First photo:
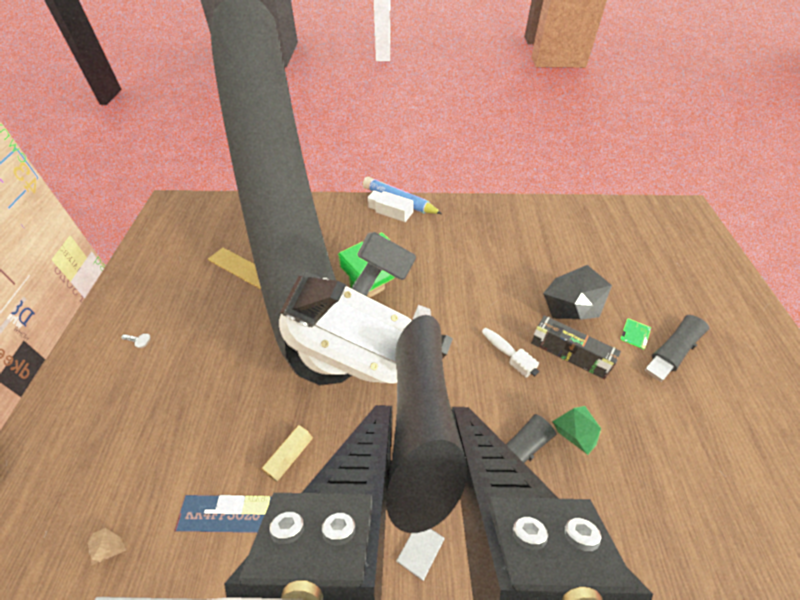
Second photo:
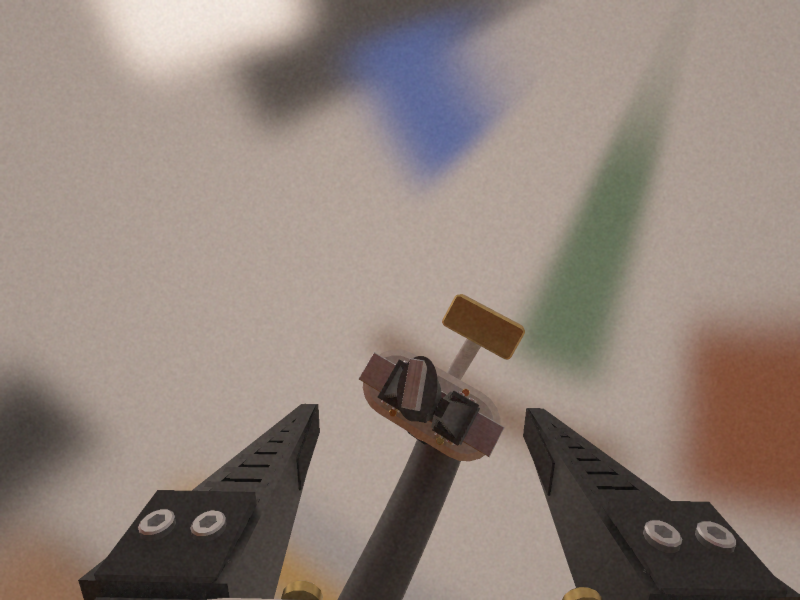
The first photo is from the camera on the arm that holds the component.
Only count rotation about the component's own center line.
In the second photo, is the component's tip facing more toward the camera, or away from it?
Toward
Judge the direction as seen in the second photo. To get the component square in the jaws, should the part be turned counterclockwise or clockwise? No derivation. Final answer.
Clockwise
